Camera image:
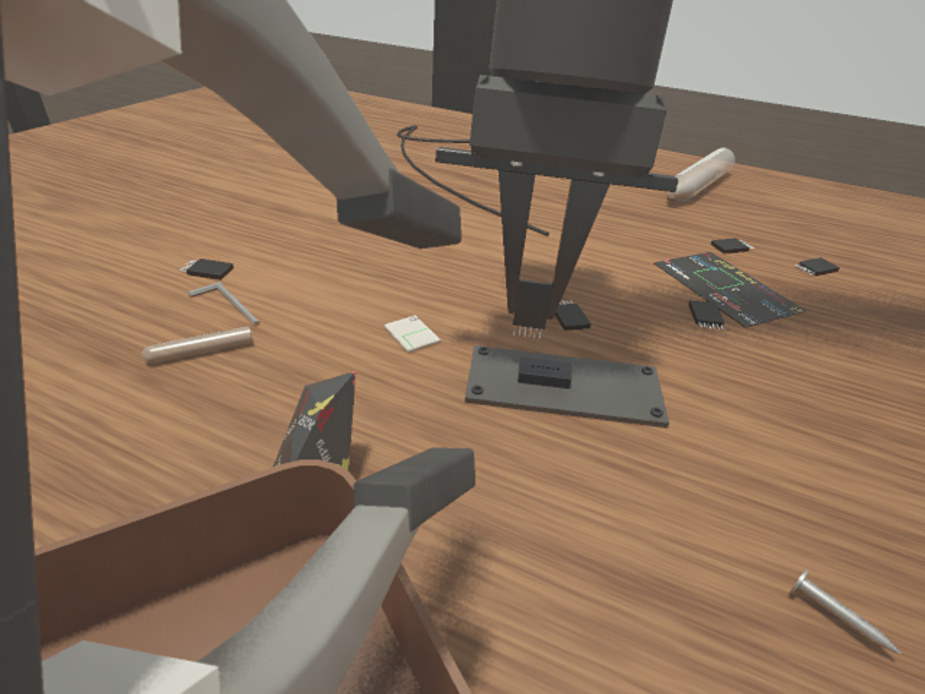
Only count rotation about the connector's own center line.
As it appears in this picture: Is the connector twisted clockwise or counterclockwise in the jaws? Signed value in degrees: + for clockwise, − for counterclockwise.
0
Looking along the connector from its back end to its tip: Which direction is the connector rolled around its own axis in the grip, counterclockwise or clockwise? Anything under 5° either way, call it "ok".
ok
